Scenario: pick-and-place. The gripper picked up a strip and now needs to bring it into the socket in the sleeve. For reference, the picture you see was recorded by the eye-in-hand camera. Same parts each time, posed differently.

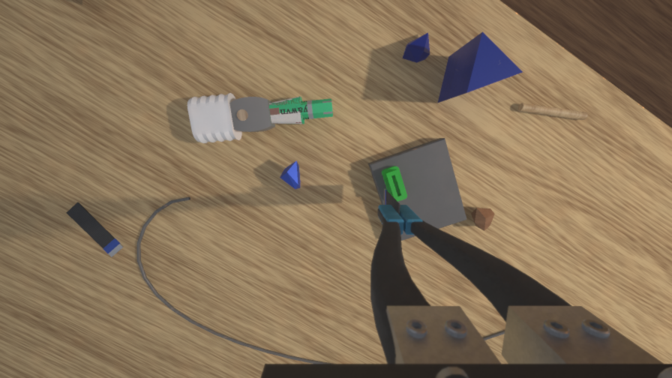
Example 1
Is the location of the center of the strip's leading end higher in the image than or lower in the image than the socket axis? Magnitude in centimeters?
lower, 0.92 cm
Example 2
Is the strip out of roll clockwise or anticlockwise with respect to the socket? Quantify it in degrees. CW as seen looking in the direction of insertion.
clockwise, 18.5°
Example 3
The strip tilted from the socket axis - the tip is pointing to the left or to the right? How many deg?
right, 1.2°
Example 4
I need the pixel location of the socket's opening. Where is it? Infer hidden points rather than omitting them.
[396, 185]

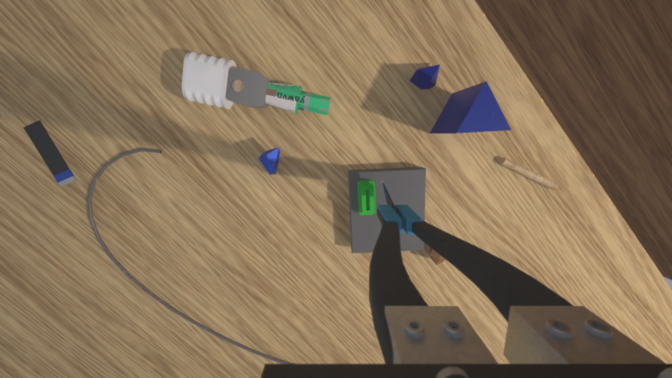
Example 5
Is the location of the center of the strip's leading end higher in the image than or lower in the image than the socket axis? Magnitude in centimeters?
higher, 0.82 cm
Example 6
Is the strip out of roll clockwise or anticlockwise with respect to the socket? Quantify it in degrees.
anticlockwise, 12.2°
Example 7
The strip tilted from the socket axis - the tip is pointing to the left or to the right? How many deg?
right, 0.5°
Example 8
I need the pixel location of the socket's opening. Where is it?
[367, 199]
